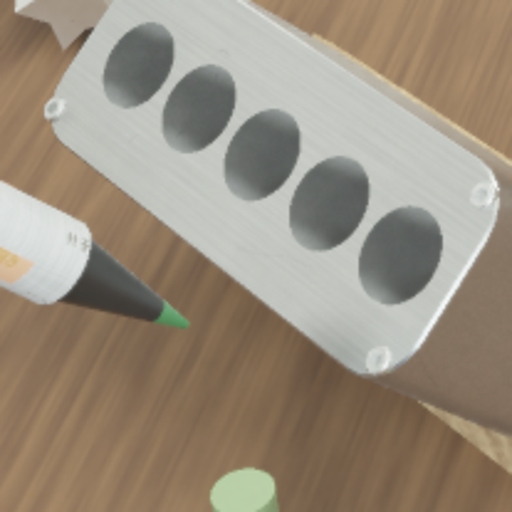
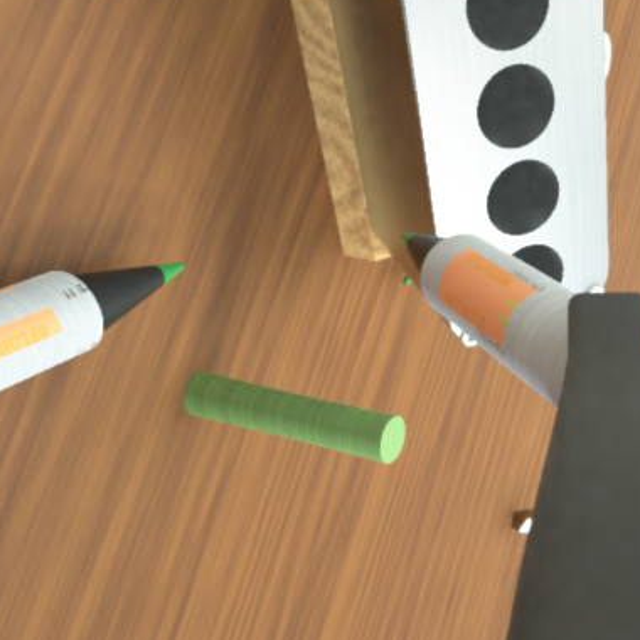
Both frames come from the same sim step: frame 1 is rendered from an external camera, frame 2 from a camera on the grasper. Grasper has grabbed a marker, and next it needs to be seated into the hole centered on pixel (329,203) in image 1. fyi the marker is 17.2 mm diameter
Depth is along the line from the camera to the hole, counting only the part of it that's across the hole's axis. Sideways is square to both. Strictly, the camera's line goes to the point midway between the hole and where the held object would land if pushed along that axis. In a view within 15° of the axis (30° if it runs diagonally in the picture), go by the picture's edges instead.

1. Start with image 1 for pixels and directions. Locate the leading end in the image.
(185, 325)
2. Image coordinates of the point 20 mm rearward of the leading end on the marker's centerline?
(109, 287)
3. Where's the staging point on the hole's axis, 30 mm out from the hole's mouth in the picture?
(234, 156)
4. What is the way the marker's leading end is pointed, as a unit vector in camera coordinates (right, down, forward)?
[0.58, 0.48, 0.66]
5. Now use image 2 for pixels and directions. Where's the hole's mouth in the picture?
(523, 198)
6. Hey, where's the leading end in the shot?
(404, 236)
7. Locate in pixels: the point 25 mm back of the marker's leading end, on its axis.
(446, 265)
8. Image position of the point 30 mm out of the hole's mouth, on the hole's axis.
(581, 249)
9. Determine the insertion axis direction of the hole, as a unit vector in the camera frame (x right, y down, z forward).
[-0.48, -0.52, 0.71]
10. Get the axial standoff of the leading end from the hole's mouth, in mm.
10.7
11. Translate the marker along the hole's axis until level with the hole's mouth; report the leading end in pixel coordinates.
(388, 217)
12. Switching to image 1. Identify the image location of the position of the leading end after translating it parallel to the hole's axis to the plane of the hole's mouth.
(220, 339)
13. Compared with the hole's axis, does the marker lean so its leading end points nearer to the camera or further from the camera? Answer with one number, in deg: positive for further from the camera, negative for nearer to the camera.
-11
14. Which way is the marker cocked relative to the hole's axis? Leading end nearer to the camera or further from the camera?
Nearer
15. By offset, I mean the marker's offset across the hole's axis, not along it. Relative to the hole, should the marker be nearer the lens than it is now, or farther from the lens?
Nearer
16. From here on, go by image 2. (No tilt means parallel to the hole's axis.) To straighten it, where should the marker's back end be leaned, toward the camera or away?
It should be leaned away from the camera.
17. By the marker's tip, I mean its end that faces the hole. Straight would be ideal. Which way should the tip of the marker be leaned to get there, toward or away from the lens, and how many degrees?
Toward the lens, 9°
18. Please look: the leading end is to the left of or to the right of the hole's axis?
Left
